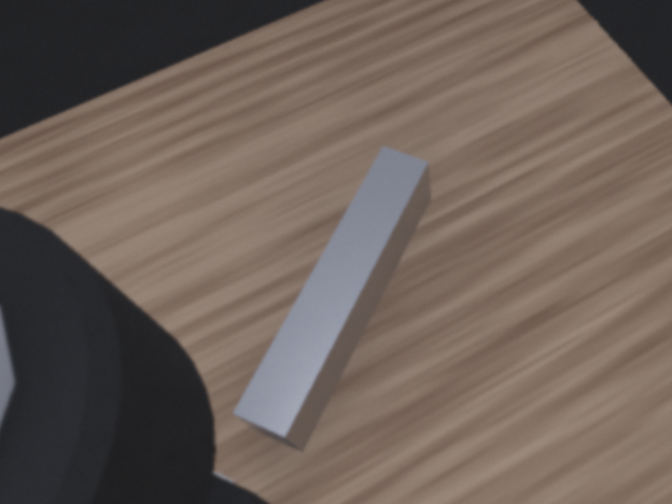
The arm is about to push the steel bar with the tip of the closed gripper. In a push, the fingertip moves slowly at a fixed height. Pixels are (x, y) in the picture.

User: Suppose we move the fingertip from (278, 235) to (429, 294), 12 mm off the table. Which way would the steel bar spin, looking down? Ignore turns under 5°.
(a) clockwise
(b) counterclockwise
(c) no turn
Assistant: a

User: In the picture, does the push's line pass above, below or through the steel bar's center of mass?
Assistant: Above it

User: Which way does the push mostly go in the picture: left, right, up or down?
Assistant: right
